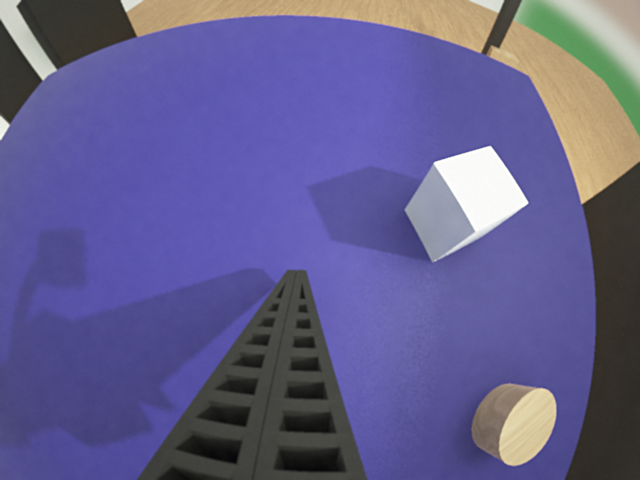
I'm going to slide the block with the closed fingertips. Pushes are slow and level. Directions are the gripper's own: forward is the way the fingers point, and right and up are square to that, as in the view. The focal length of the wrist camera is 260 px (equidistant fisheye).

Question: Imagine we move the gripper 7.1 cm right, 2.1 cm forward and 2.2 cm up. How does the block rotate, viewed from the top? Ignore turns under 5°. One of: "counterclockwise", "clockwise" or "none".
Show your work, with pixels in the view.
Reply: The push goes from [297, 278] to [442, 218].
In the view, it goes mostly right.
The center of mass is at [463, 206]. Projected to the push's height, it's at [457, 212].
The push's line passes through the center of mass.
Pushing right, through the center of mass, slides it with almost no turn.
Answer: none
